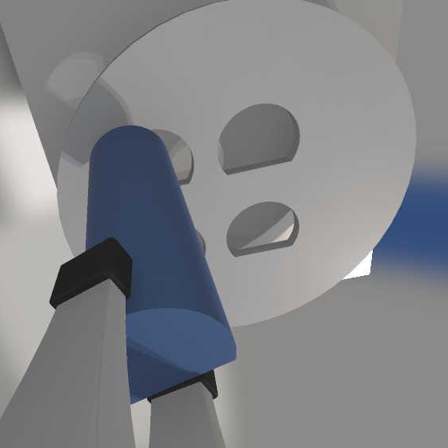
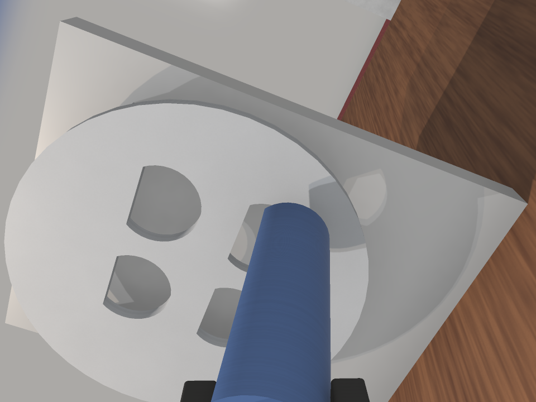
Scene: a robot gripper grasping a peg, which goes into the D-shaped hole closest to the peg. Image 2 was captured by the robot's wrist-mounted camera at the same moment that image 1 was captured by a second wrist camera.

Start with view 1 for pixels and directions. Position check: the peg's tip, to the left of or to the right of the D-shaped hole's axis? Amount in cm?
left, 1.20 cm

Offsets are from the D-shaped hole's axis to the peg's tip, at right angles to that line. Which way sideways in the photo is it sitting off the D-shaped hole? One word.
left

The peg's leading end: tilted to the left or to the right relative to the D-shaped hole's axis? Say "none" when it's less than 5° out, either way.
none

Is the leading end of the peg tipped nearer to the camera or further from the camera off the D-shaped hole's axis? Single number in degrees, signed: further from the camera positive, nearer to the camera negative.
-5

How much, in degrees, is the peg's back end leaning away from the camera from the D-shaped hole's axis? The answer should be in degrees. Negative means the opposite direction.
5

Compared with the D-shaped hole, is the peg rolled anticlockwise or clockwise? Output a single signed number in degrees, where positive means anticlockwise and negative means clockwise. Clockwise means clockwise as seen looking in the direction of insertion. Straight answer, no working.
22

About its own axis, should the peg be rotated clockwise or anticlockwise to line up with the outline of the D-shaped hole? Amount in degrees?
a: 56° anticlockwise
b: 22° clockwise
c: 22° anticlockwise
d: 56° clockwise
b

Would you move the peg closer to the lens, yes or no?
No
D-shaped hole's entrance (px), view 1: [154, 169]
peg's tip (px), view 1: [129, 164]
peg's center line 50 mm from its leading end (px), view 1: [137, 219]
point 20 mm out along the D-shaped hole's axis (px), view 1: [158, 184]
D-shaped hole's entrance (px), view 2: [261, 240]
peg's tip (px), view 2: [288, 239]
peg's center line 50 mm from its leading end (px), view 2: [279, 301]
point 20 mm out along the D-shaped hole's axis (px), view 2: [259, 262]
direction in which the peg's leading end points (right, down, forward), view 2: [0.11, -0.41, 0.91]
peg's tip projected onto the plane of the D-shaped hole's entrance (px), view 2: [288, 228]
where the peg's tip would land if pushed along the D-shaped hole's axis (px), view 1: [128, 156]
